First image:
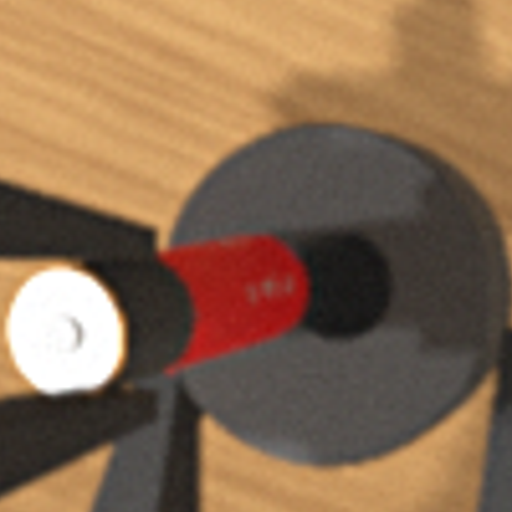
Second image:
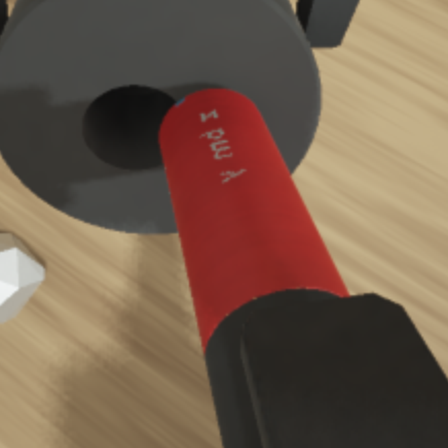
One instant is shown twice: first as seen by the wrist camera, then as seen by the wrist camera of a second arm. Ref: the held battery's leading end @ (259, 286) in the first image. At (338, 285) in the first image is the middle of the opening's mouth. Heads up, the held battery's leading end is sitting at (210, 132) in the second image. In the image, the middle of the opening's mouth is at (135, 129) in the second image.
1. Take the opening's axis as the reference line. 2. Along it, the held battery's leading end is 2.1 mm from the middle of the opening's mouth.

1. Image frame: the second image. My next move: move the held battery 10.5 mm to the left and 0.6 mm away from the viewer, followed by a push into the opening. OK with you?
Not yet. Swing the held battery's back end 6° to the left and 4° away from the viewer, pivoting on its tip. Then make that move, and slide it straight in.
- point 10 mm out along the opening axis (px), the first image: (318, 288)
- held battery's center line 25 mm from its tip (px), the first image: (173, 307)
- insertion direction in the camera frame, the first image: [0.38, -0.02, 0.93]
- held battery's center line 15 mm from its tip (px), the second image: (236, 206)
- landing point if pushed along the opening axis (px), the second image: (209, 122)
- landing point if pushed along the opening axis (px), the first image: (264, 286)
